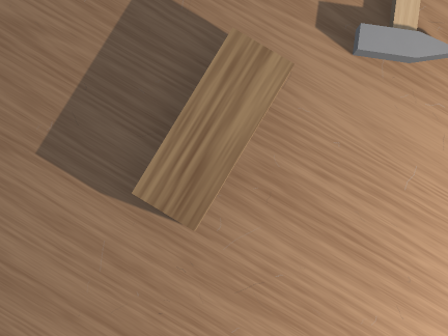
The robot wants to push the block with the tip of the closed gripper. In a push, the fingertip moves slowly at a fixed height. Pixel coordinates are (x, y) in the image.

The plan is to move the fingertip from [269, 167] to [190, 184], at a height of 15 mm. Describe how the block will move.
It slides, and turns clockwise by about 20° (seen from above).
